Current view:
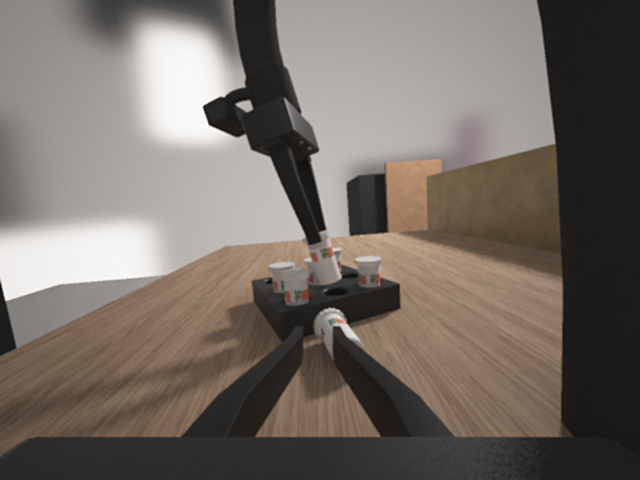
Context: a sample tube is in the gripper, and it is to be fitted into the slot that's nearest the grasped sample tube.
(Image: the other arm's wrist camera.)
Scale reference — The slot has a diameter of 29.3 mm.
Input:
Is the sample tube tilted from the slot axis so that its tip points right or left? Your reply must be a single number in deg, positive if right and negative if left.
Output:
13.7
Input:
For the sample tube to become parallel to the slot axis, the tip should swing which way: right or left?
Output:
left
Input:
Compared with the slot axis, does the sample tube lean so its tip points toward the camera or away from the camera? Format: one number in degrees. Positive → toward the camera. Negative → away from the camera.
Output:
2.6
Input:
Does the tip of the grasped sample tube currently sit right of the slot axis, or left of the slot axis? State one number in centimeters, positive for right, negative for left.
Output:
-0.51
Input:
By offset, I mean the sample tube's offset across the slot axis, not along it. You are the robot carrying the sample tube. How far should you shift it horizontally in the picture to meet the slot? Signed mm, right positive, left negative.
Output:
+5.1 mm
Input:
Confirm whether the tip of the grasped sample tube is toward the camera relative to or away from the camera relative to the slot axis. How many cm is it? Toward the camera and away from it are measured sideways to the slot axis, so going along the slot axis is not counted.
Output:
Unclear from this view: somewhere between 1.90 cm toward and 0.30 cm toward. I'd look again from closer, or from another side.
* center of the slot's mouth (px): (335, 291)
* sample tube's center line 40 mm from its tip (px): (320, 249)
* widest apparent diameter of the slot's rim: 24 px
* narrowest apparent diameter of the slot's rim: 8 px
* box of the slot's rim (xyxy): [323, 287, 347, 295]
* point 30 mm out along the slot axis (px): (333, 267)
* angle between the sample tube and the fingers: 0.0°
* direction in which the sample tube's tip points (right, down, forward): [0.31, 0.95, 0.07]
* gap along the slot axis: 1.52 cm
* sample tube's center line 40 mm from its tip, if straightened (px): (328, 248)
